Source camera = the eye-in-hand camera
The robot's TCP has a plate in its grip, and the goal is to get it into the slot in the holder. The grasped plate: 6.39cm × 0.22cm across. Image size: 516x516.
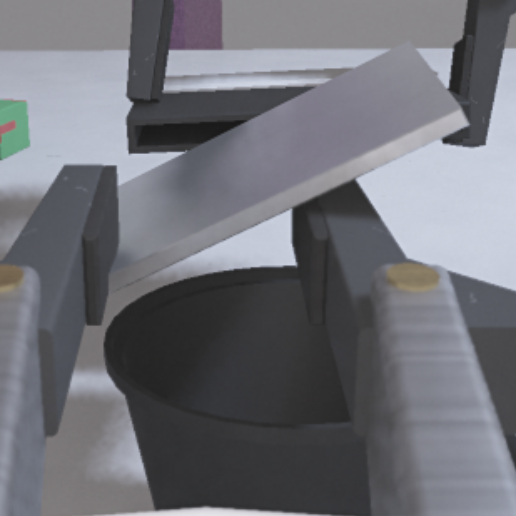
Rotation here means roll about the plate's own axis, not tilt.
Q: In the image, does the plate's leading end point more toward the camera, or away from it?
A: Away

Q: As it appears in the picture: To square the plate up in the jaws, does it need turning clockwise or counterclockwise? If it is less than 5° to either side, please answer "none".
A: Clockwise

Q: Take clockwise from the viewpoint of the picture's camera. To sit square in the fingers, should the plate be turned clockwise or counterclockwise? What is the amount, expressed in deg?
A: Clockwise, 28°
